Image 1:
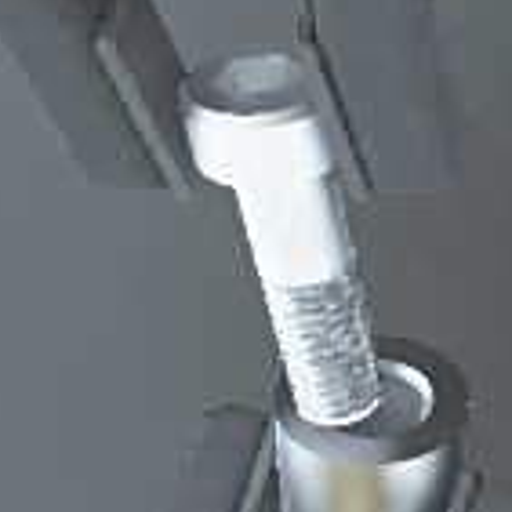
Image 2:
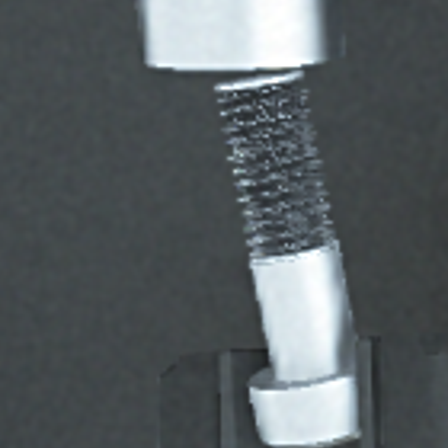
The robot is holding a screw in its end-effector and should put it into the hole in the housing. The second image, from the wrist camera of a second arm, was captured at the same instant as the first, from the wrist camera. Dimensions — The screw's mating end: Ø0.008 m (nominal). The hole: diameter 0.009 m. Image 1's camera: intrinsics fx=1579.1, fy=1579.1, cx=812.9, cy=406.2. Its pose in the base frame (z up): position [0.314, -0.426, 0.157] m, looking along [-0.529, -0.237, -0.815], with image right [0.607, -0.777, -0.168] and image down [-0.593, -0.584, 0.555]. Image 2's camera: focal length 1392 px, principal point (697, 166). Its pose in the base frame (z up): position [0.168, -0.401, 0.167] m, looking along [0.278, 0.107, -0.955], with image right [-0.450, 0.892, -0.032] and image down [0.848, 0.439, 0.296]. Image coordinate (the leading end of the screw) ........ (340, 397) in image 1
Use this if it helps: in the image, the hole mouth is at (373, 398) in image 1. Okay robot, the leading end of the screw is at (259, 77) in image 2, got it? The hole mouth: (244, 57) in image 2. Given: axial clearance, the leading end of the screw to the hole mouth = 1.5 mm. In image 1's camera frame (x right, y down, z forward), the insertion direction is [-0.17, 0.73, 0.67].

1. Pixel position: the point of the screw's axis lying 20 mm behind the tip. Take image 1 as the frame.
(294, 215)
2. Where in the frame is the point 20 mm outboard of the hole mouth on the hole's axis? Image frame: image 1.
(369, 222)
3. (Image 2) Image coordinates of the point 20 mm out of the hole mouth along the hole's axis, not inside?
(257, 272)
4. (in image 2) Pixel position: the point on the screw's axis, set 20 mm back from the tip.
(303, 294)
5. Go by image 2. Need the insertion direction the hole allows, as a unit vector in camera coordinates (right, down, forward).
[0.00, -0.98, -0.19]
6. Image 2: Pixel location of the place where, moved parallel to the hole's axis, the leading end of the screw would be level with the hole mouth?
(258, 60)
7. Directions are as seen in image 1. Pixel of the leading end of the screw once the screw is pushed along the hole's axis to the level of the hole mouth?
(341, 409)
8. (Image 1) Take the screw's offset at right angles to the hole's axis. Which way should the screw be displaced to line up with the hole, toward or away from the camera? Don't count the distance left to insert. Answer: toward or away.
away
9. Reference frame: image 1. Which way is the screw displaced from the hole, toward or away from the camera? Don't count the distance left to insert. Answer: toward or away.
toward
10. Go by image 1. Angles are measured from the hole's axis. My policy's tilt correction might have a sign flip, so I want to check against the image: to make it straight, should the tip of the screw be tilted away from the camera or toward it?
The tip should be tilted away from the camera.
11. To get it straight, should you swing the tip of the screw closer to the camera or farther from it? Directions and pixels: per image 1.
farther
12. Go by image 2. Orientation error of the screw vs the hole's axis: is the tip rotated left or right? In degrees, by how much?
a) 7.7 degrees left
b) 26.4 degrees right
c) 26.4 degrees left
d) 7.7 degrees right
a
